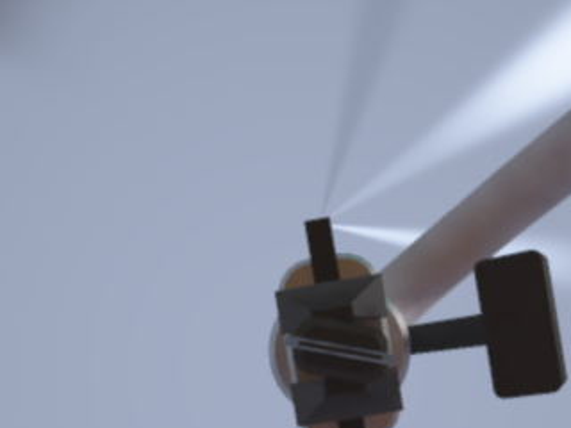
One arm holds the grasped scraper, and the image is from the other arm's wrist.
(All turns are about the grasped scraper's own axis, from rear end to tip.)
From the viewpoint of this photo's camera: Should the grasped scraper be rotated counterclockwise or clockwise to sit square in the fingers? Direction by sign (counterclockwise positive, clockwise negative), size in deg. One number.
20
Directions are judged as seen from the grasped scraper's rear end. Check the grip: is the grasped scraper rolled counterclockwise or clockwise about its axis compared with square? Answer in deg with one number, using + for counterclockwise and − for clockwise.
20
